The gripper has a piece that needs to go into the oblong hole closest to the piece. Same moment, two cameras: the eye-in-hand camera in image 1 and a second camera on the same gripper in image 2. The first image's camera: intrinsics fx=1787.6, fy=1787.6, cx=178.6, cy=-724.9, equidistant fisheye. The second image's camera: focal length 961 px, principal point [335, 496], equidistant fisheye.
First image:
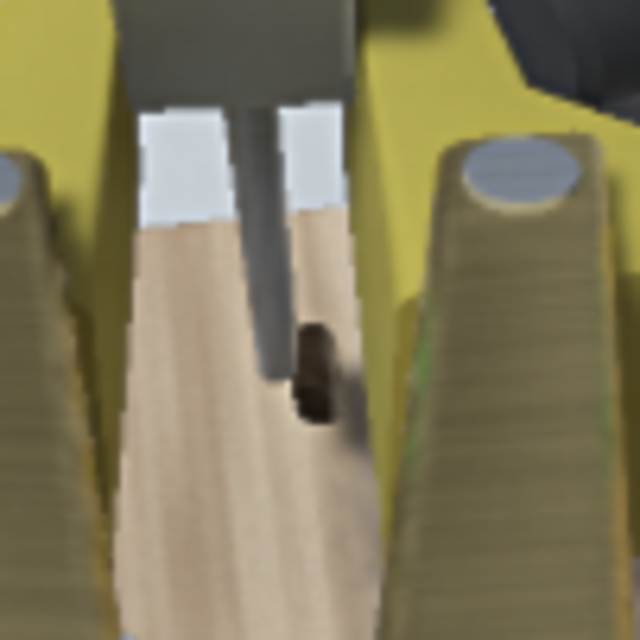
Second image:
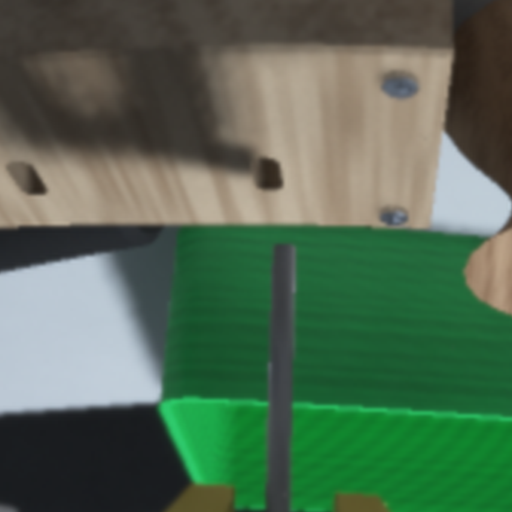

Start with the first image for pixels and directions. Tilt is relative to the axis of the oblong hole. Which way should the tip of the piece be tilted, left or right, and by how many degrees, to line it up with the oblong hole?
Left, 2 degrees
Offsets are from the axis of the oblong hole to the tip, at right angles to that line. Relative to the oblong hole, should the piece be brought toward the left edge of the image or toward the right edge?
It should be brought toward the right edge.
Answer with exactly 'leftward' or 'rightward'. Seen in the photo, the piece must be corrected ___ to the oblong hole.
rightward
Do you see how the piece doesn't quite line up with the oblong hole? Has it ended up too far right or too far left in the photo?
It's ended up too far left.
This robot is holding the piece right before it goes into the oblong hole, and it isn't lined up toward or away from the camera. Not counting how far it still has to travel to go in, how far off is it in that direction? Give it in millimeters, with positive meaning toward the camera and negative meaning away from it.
+1.9 mm
